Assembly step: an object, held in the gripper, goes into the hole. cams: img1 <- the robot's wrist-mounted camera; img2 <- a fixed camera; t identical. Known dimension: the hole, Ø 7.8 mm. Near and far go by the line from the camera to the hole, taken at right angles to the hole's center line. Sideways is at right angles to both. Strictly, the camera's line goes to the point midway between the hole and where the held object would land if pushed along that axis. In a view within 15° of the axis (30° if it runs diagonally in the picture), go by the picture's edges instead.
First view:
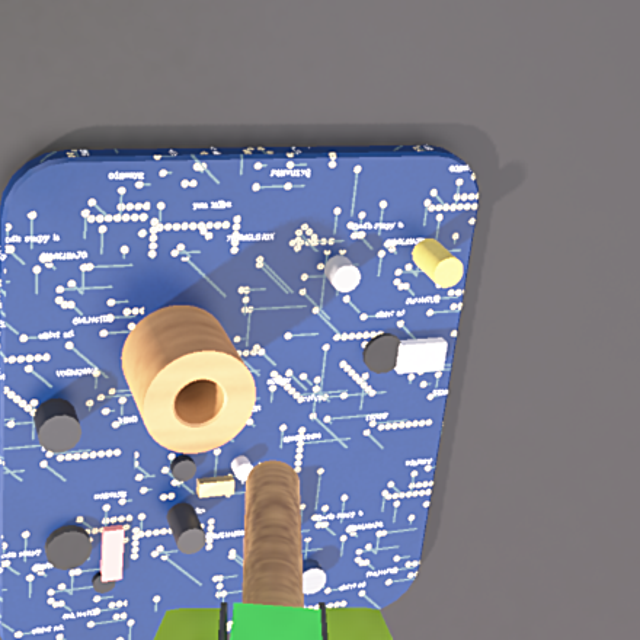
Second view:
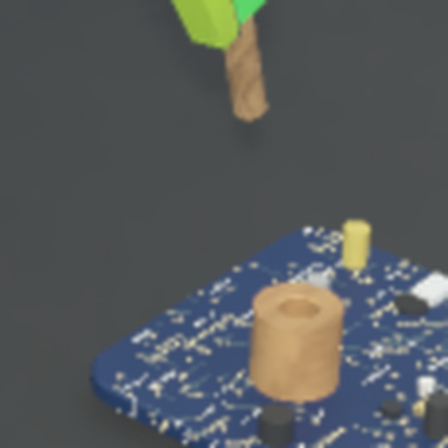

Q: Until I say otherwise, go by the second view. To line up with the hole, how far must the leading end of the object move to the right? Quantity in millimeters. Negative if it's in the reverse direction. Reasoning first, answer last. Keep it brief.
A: Tip at (249, 107), hole at (298, 306)
Gap along the axis ≈ 40.0 mm
Pushed straight in, it lands at (239, 288)
Its miss has a component of 60.3 px to the left
Scale that way ≈ 5.14 px/mm
Offset = 60.3 / 5.14 = 11.7 mm
So: 11.7
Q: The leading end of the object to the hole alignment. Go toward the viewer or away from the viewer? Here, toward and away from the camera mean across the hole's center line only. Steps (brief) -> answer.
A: The second view: tip at (249, 107), hole at (298, 306)
The first view: tip at (272, 483), hole at (200, 403)
Let g be the gap along the axis, d the offset away from the second view's camera, and s the offset to the right in the second view
s ≈ -11.7 mm
In the second view it looks 36.5 mm out along the axis: 0.85 g + 0.53 d + 0.01 s = 36.5
In the first view it looks 3.3 mm across the axis (right is positive): 0.99 d + 0.14 s = 3.3
Solving: g = 40.0 mm, d = 5.0 mm
So: Toward
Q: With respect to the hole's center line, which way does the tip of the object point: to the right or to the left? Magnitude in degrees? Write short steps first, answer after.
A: Tip at (249, 107)
10 mm back along its center line: (244, 69)
If it were straight, that would be at (252, 60)
The difference has a component of 8.0 px to the left
At about 5.31 px/mm, that's 8.0 / 5.31 = 1.5 mm
Its tail end leans asin(1.5 / 10) = 9° that way, so its tip points to the right
So: Right, 9°
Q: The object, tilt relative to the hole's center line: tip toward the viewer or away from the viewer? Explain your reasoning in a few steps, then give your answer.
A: If it were straight, the object would be seen about 62° from end-on
It's seen about 47° from end-on
Its tail end leans 62 - 47 = 15° toward the viewer, so its tip points away from the viewer
So: Away
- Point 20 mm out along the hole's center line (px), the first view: (237, 476)
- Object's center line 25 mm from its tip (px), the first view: (273, 632)
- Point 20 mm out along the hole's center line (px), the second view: (304, 217)
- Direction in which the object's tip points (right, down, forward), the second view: [0.15, 0.76, 0.63]
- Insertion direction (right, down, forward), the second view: [-0.03, 0.91, 0.42]
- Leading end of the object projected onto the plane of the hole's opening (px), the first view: (188, 330)
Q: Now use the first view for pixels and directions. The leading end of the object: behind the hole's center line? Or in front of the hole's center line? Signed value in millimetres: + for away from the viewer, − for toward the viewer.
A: -12.3
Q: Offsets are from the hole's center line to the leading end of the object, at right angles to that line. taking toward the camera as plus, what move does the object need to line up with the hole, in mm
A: -12.3 mm
